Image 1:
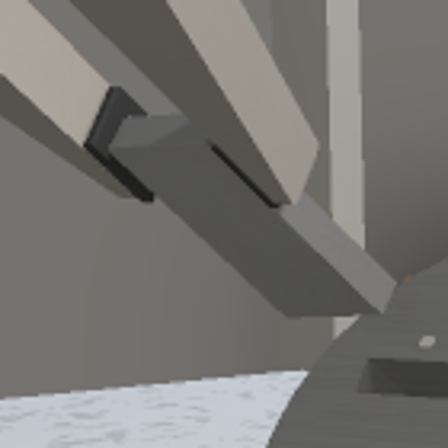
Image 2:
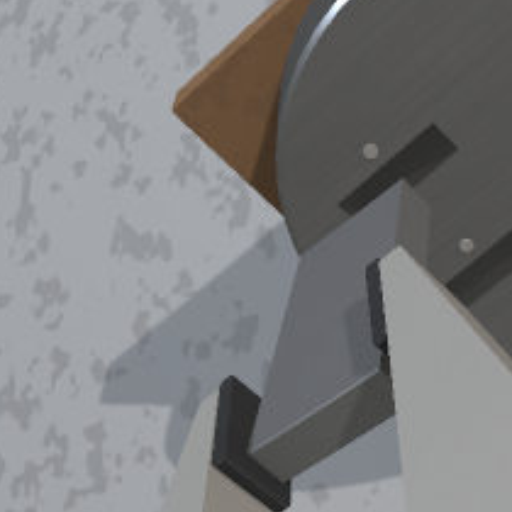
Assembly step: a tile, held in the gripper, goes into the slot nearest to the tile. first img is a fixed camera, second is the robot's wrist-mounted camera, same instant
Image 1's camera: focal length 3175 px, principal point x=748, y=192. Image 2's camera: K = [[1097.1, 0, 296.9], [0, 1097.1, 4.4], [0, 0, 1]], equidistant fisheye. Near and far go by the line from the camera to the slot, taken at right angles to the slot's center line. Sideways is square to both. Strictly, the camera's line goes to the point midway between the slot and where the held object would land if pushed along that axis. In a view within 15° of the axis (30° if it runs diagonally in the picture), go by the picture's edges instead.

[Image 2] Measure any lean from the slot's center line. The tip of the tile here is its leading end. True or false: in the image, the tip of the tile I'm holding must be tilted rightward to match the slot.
False
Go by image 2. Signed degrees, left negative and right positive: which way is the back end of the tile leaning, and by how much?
-8°
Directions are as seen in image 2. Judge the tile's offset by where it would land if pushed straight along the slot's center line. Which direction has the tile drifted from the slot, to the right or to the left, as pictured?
It has drifted to the left.
